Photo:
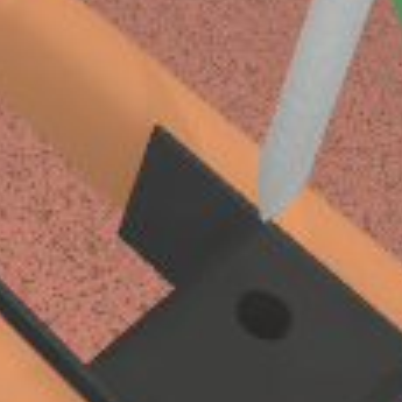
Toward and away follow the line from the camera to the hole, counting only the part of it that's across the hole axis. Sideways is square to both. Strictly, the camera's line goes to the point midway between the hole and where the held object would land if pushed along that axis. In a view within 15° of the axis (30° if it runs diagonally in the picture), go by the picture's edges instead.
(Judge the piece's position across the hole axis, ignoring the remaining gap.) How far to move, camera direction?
6.9 mm toward the camera.

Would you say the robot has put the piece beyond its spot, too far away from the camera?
Yes

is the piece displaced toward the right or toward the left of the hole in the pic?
toward the left
